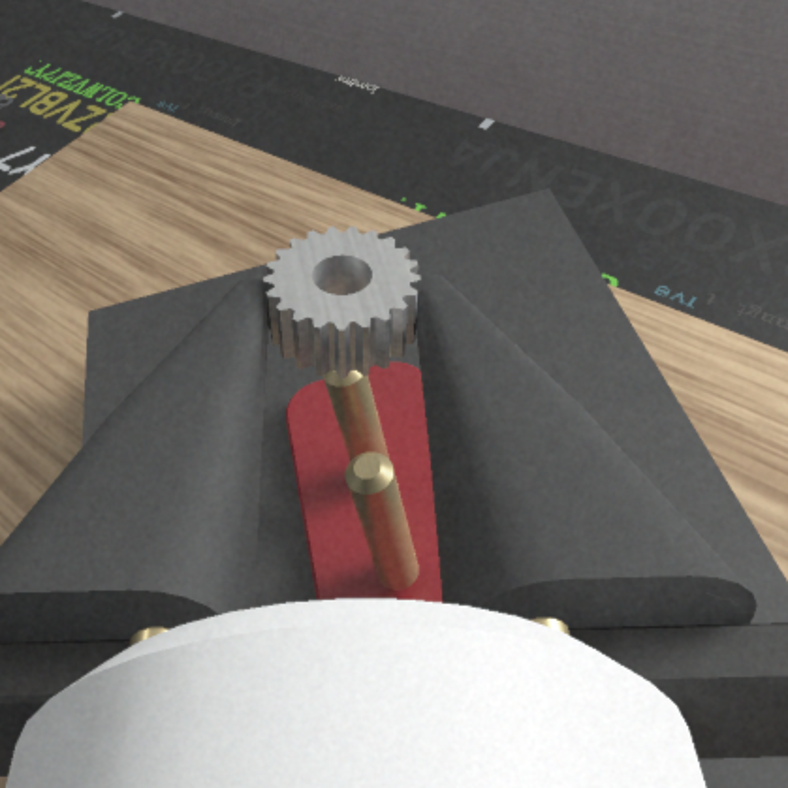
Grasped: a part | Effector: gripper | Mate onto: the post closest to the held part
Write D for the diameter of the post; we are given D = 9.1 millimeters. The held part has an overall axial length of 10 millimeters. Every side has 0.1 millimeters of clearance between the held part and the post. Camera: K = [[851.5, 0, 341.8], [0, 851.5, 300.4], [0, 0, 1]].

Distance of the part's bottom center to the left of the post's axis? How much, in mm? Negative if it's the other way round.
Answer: -2.7
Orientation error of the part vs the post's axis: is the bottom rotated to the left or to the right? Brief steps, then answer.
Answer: Bottom at [343, 323]
10 mm back along its center line: [342, 276]
If it were straight, that would be at [331, 279]
The difference has a component of 11.2 px to the right
At about 6.52 px/mm, that's 11.2 / 6.52 = 1.7 mm
Its top leans asin(1.7 / 10) = 10° that way, so its bottom points to the left
Answer: Left
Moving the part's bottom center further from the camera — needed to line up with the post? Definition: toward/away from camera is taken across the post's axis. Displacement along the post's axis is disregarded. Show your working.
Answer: Bottom at [343, 323], post at [367, 466]
Gap along the axis ≈ 32.6 mm
Pushed straight on, it lands at [374, 439]
Its miss has a component of 24.8 px further from the camera
Scale that way ≈ 4.47 px/mm
Offset = 24.8 / 4.47 = 5.5 mm
Answer: No
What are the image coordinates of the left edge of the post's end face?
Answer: [354, 470]
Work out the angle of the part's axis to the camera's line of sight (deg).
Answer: 46
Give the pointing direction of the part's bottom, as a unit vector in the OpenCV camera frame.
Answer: [0.02, 0.73, 0.68]
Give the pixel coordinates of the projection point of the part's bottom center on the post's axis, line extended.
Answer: [333, 352]
